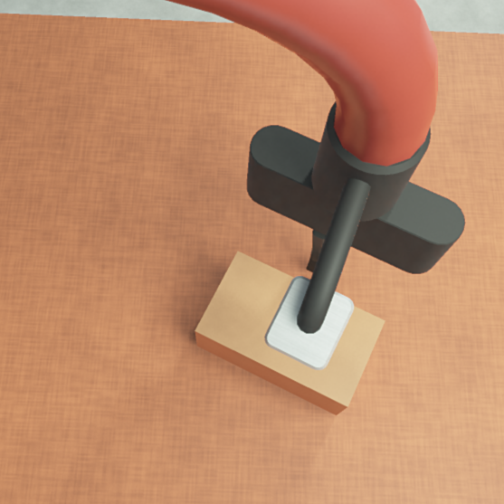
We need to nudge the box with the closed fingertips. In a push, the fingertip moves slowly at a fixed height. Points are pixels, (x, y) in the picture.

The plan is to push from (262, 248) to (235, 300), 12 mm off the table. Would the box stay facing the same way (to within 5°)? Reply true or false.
false
